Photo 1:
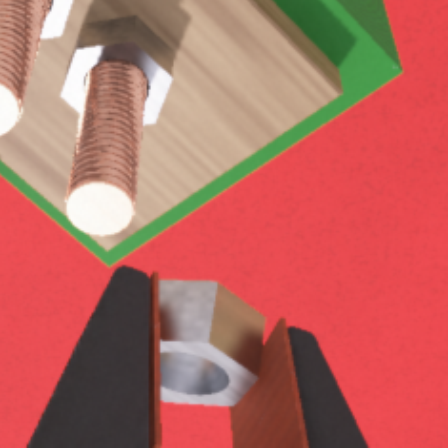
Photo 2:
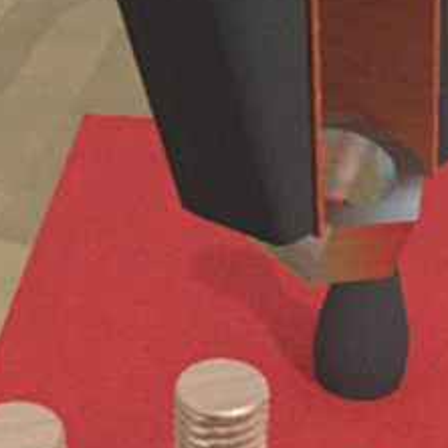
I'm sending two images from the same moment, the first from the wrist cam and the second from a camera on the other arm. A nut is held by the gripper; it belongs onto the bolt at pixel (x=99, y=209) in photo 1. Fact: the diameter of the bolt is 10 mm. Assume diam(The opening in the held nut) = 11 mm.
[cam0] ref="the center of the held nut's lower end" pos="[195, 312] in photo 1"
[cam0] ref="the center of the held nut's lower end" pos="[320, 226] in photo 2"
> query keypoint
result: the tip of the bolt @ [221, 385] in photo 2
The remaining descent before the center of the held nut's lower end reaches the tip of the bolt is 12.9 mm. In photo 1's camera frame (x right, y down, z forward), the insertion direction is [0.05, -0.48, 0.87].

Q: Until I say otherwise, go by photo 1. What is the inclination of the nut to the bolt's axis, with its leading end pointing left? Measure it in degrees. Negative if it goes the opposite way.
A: -7
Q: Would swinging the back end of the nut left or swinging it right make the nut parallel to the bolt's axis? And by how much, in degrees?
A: right, 7°
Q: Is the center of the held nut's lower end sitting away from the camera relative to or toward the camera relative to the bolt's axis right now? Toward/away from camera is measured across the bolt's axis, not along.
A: away
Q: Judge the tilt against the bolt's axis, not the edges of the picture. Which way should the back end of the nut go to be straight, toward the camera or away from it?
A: Toward the camera, by 16°.
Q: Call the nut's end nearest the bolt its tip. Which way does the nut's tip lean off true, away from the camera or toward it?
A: Toward
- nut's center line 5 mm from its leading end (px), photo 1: [189, 347]
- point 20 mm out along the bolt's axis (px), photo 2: [225, 217]
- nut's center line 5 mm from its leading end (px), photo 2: [334, 191]
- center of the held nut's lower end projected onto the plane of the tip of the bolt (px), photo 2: [313, 328]
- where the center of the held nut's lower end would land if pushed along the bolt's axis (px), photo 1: [197, 244]
